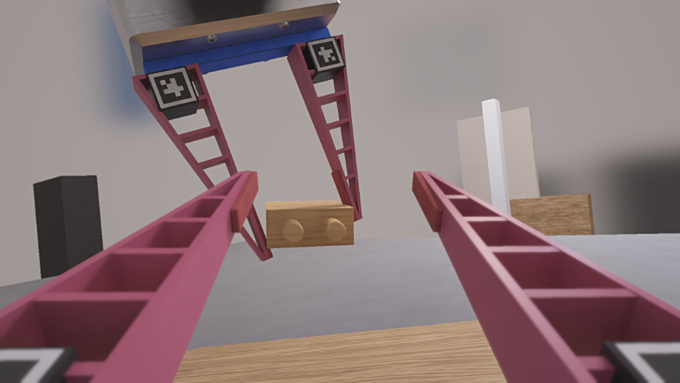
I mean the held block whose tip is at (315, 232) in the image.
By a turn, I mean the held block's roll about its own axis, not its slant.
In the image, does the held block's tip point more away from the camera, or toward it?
toward

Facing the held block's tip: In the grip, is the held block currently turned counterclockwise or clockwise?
clockwise
